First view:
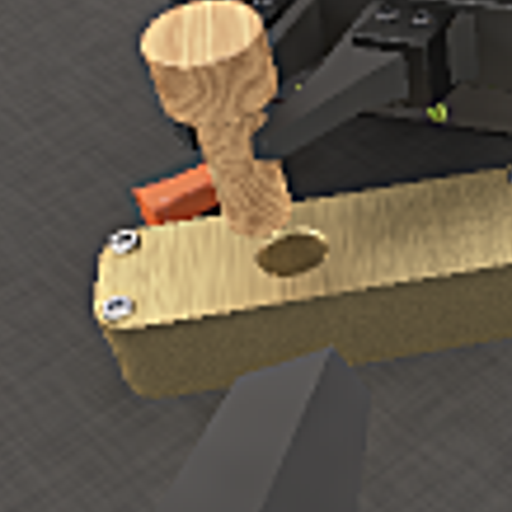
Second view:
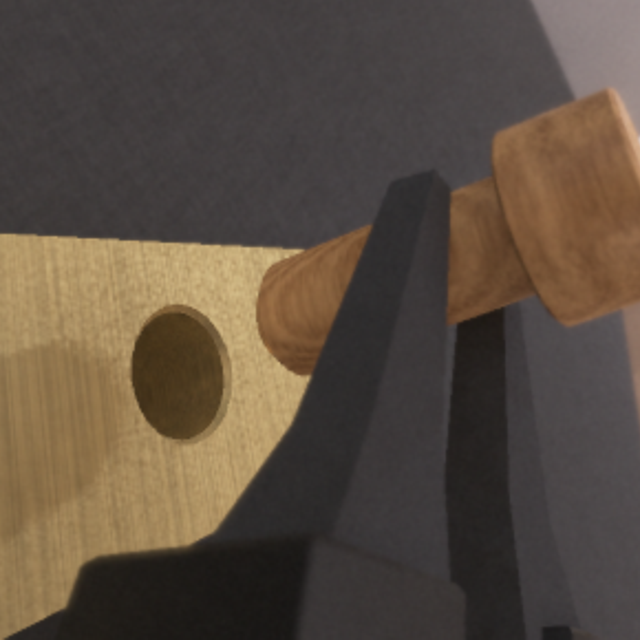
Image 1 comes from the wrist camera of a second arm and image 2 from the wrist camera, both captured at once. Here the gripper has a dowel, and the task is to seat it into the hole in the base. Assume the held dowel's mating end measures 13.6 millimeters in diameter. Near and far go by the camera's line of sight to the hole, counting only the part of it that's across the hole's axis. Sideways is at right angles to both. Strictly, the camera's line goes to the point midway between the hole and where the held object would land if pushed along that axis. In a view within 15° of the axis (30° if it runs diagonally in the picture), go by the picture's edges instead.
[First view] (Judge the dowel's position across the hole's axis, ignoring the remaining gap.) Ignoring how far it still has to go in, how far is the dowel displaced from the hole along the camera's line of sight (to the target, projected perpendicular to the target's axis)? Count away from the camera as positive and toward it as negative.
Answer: -1 mm
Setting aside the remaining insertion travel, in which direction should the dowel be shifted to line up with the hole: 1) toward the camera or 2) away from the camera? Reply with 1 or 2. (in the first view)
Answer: 2
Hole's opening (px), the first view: (292, 252)
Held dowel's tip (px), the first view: (262, 222)
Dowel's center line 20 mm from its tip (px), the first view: (237, 144)
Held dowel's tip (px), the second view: (282, 321)
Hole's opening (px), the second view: (185, 371)
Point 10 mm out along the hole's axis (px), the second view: (258, 344)
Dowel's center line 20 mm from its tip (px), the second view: (432, 264)
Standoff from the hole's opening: 11 mm
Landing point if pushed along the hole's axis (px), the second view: (206, 350)
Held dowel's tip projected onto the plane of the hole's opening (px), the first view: (274, 261)
